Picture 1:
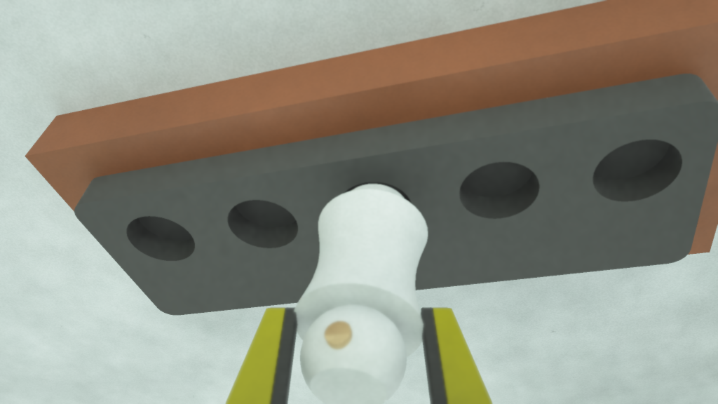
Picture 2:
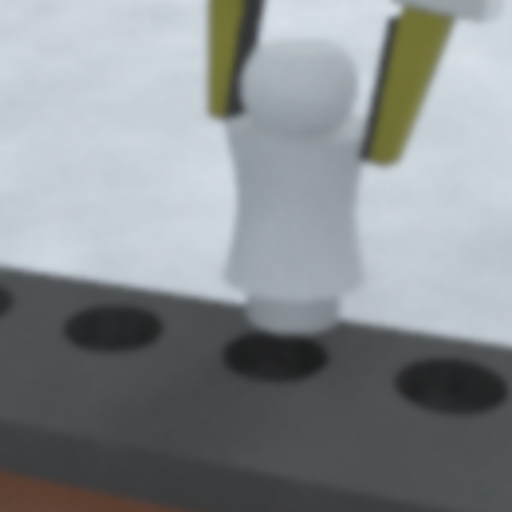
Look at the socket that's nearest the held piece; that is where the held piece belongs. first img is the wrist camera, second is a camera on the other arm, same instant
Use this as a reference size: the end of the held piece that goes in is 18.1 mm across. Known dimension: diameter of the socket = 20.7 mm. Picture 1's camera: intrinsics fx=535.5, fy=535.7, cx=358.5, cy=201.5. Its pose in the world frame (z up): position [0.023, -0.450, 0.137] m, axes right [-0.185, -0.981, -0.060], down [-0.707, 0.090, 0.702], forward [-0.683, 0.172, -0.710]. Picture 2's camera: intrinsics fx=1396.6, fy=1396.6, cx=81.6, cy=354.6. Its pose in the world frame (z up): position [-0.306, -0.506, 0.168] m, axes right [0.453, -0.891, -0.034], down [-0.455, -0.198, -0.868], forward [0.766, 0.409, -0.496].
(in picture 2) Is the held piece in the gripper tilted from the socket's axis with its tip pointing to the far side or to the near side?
Near side
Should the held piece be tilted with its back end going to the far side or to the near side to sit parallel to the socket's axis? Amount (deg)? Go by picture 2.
6° to the near side
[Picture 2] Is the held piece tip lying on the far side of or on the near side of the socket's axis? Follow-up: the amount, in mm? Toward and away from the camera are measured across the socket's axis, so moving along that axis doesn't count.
5.0 mm to the far side
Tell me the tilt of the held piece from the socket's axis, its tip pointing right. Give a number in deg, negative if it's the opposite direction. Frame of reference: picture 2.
1
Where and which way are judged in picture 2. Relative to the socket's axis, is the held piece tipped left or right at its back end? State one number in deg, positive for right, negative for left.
-1
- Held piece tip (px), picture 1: (375, 210)
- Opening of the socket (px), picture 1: (375, 209)
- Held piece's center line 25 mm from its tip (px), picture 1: (364, 281)
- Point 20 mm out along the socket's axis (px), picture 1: (371, 265)
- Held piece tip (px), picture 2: (293, 316)
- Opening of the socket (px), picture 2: (274, 355)
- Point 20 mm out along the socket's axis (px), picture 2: (278, 262)
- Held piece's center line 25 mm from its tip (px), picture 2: (296, 193)
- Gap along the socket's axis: 6.1 mm
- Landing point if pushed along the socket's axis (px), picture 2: (291, 343)
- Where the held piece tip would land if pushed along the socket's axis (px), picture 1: (376, 193)
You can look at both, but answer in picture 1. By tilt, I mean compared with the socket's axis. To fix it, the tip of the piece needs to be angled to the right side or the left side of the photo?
It needs to be angled to the left side.
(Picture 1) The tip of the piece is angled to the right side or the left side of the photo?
It is angled to the right side.
